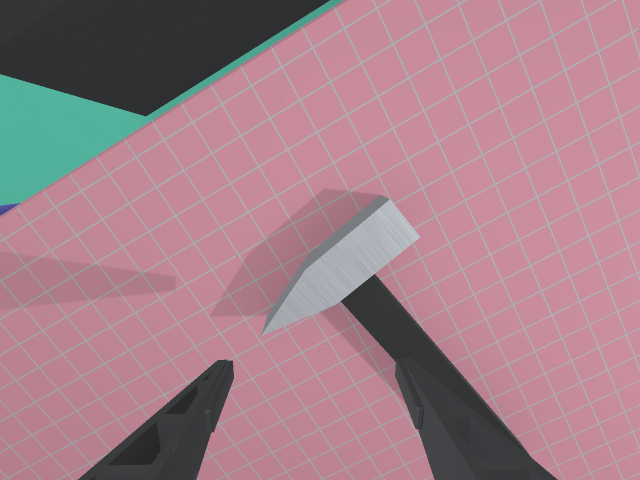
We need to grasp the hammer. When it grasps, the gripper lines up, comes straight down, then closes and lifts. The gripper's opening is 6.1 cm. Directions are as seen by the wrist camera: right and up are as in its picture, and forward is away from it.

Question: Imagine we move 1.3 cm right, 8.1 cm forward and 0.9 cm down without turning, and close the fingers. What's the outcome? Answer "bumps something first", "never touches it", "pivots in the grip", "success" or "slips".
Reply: bumps something first

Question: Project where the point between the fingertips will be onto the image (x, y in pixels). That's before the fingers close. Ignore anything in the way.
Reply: [337, 330]

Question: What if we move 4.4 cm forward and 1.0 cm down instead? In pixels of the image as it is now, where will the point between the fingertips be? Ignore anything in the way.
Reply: [316, 353]

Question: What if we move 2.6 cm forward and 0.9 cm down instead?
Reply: [315, 365]

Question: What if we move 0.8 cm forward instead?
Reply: [315, 359]

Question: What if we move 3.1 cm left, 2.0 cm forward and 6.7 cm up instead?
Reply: [243, 196]

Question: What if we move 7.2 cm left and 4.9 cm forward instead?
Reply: [180, 331]

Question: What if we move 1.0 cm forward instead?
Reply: [315, 358]

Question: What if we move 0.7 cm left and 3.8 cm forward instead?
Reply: [302, 337]

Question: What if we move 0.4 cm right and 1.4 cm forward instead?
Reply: [324, 354]
